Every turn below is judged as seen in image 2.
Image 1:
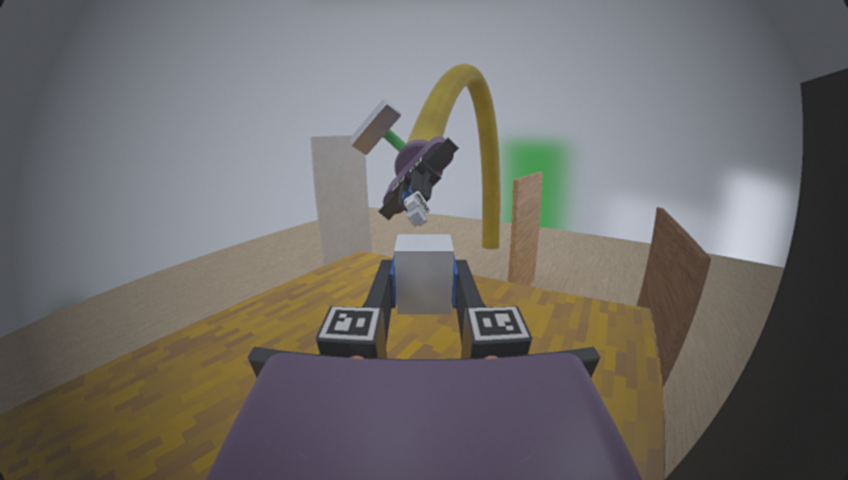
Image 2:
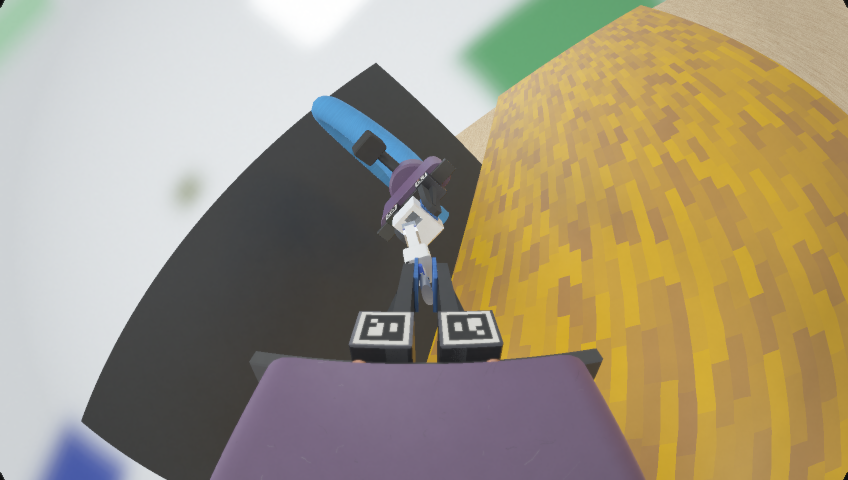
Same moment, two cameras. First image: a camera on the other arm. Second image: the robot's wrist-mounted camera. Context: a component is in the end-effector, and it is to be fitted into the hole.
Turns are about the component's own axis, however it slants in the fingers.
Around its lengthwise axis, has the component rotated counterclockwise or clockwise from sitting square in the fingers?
counterclockwise
